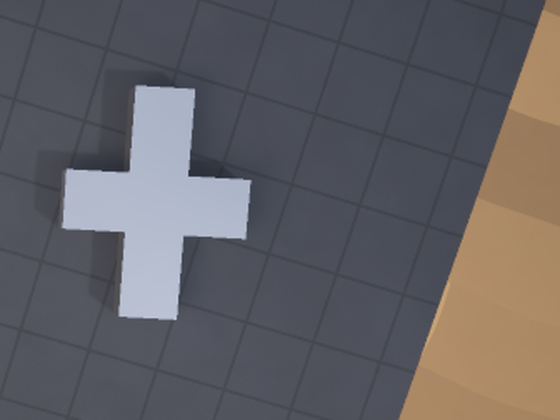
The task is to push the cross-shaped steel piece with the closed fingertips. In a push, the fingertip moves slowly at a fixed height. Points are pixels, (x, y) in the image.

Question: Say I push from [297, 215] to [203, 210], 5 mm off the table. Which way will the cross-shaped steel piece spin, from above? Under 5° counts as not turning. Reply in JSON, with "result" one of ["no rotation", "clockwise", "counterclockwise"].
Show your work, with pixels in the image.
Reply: In the image, it goes mostly left.
The center of mass is at [152, 204].
The push's line passes through the center of mass.
Pushing left, through the center of mass, slides it with almost no turn.
Answer: {"result": "no rotation"}
